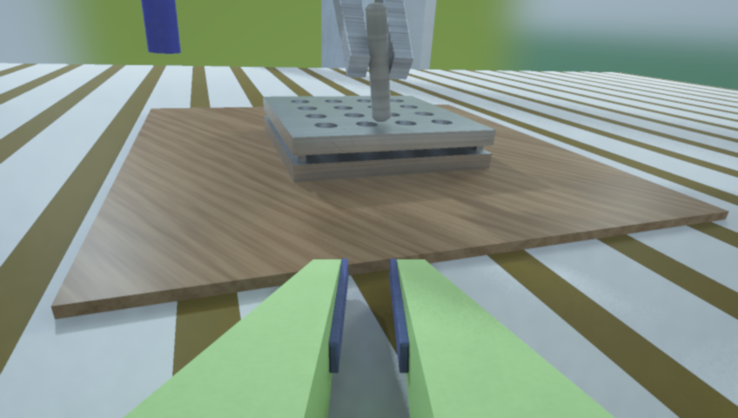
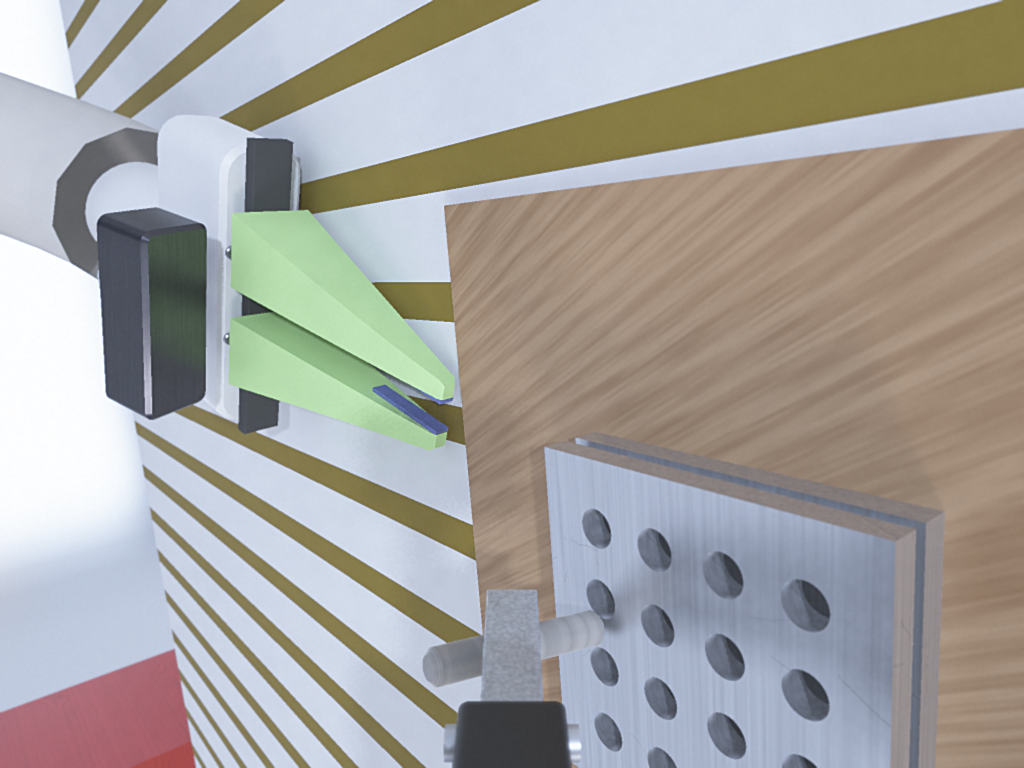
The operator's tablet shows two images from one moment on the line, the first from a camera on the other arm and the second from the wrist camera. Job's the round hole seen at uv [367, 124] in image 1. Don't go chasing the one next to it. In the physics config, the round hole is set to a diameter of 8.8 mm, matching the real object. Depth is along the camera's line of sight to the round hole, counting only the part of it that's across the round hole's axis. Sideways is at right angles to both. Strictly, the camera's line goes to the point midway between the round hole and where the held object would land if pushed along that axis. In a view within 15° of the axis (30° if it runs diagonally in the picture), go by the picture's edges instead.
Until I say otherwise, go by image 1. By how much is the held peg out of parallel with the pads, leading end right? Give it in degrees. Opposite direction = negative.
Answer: 9
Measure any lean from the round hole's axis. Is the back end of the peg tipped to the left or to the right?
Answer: left
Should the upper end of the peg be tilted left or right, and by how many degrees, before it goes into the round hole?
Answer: Right, 6 degrees
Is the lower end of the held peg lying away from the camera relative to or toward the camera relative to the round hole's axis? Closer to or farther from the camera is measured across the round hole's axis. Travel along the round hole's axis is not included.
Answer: away
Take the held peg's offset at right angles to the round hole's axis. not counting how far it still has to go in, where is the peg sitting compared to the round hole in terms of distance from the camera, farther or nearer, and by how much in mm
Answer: farther, 2.1 mm
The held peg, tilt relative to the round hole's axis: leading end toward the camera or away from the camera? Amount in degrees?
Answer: 8 degrees away
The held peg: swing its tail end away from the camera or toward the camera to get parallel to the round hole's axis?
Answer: away
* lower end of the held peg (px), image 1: (381, 119)
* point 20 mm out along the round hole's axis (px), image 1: (369, 69)
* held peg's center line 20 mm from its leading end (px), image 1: (378, 66)
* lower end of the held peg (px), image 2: (597, 626)
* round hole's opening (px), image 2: (600, 599)
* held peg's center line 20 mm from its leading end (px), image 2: (520, 645)
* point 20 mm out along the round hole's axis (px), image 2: (528, 633)
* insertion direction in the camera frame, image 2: [0.79, -0.18, 0.59]
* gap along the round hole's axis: 1.5 mm
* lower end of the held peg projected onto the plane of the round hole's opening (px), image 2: (602, 624)
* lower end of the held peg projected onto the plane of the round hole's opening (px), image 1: (381, 123)
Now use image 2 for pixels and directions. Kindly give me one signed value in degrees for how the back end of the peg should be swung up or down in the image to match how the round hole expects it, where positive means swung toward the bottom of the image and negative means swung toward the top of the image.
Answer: +10°
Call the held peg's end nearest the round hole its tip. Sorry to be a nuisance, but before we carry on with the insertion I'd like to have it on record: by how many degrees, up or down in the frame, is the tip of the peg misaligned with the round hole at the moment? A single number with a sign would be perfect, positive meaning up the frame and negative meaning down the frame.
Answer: -10°
